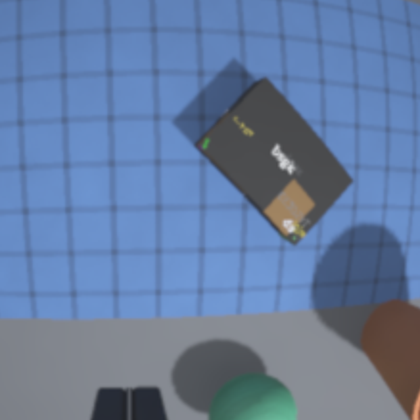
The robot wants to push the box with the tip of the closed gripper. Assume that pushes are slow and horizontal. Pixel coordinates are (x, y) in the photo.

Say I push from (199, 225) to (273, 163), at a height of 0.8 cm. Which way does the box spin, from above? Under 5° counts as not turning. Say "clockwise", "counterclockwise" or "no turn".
no turn
